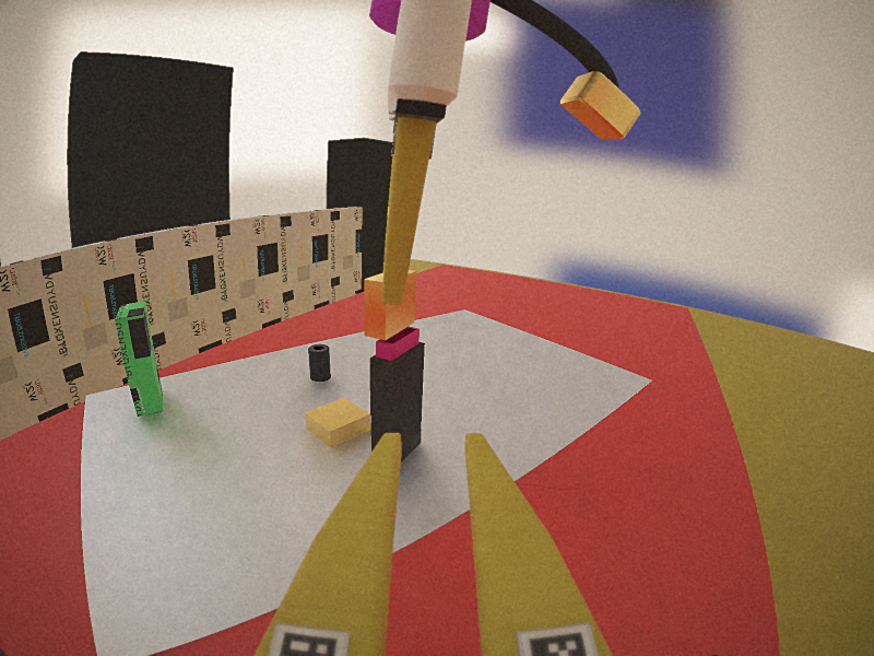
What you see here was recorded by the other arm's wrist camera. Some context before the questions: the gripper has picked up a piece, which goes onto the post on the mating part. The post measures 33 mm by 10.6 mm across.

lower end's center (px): (390, 329)
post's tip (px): (398, 334)
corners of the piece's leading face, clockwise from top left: (364, 336), (395, 319), (414, 322), (385, 340)
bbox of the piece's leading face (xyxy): [364, 319, 414, 340]
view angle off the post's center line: 69 degrees
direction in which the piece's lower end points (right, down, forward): [-0.05, 0.94, 0.34]
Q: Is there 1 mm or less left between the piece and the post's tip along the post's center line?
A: no
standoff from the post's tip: 3 mm
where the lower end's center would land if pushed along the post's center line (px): (390, 333)
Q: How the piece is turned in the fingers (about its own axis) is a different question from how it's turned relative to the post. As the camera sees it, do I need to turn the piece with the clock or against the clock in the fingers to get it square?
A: against
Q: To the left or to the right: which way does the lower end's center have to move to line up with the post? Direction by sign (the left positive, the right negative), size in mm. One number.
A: -5
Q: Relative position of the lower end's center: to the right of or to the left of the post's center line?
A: left
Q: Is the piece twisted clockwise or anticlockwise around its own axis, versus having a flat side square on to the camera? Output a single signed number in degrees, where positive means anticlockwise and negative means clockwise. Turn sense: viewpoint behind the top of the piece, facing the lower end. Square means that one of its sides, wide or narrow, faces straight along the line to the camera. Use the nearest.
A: -29
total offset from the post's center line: 5 mm
